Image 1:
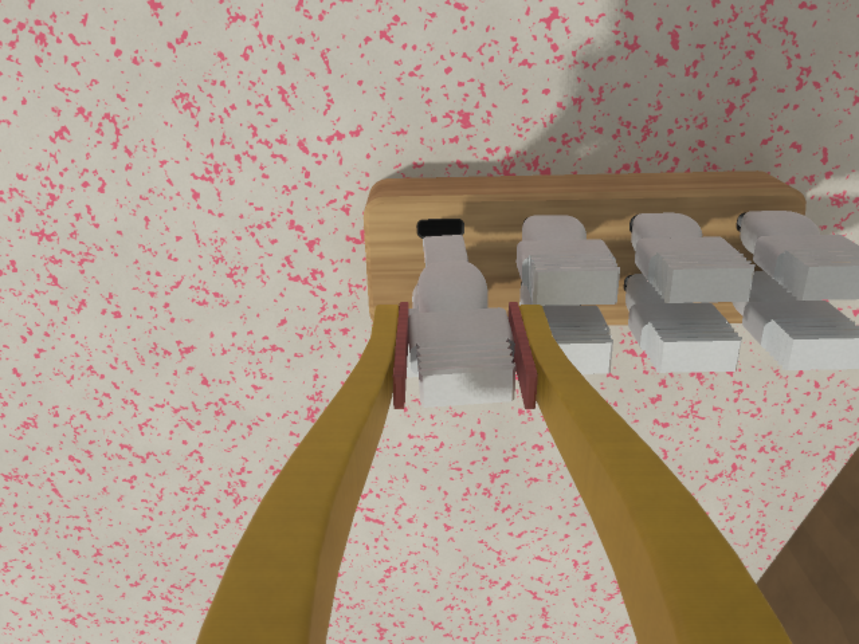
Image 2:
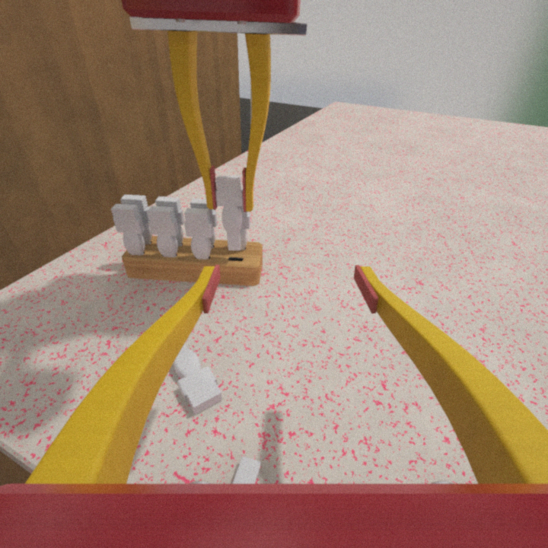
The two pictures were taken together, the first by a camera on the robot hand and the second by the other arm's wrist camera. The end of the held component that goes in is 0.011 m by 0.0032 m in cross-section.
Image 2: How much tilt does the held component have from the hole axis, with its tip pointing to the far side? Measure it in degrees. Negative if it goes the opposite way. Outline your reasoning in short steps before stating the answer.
If it were straight, the held component would be seen about 56° from end-on
It's seen about 66° from end-on
Its back end leans 66 - 56 = 10° to the far side, so its tip points to the near side
Answer: -10
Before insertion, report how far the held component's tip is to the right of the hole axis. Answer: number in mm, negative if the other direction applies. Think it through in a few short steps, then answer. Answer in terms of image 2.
Tip at [234, 249], hole at [235, 259]
Gap along the axis ≈ 10.0 mm
Pushed straight in, it lands at [235, 259]
Its miss has a component of 0.5 px left
Scale that way ≈ 1.12 px/mm
Offset = 0.5 / 1.12 = 0.4 mm
Answer: -0.4
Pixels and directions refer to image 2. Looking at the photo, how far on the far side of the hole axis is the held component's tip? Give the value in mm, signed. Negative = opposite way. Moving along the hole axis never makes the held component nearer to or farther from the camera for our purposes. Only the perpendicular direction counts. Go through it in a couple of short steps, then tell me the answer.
Image 2: tip at [234, 249], hole at [235, 259]
Image 1: tip at [443, 240], hole at [440, 228]
Let g be the gap along the axis, d the offset away from image 2's camera, and s the offset to the right in image 2
s ≈ -0.5 mm
In image 2 it looks 8.3 mm out along the axis: 0.82 g + 0.58 d = 8.3
In image 1 it looks 3.2 mm out along the axis: 0.3 g + 0.94 d + 0.15 s = 3.2
Solving: g = 9.9 mm, d = 0.3 mm
Answer: 0.3
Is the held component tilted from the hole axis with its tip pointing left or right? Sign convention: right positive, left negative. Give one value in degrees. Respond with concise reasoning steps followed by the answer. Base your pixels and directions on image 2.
Tip at [234, 249]
50 mm back along its center line: [229, 193]
If it were straight, that would be at [231, 196]
The difference has a component of 1.8 px left
At about 1.26 px/mm, that's 1.8 / 1.26 = 1.4 mm
Its back end leans asin(1.4 / 50) = 2° that way, so its tip points right
Answer: 2
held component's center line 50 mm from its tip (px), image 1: [461, 349]
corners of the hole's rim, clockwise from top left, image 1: [418, 221], [462, 220], [462, 236], [418, 237]
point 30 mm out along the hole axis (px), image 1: [442, 265]
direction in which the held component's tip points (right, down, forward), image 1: [-0.06, -0.56, 0.83]
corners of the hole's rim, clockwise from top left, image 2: [229, 257], [243, 258], [242, 261], [228, 260]
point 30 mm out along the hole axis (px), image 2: [234, 230]
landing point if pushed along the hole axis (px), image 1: [442, 229]
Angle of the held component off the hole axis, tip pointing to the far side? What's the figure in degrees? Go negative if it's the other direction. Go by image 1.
-9
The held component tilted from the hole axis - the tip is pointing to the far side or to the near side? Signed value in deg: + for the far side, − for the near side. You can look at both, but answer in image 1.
-9
